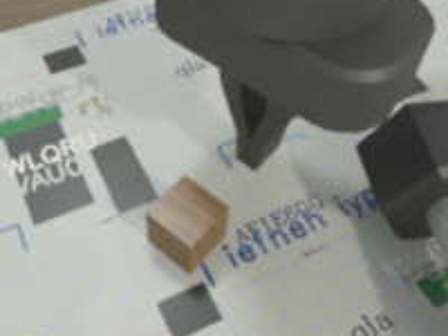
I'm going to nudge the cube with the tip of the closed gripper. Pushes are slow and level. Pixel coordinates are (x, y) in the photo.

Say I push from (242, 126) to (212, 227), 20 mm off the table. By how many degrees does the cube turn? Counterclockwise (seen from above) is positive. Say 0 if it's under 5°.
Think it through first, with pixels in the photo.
In the photo, it goes mostly down.
The center of mass is at (187, 224). Projected to the push's height, it's at (187, 215).
The push's line passes right of the center of mass.
Pushing down, right of the center of mass, turns it clockwise.
Answer: -26
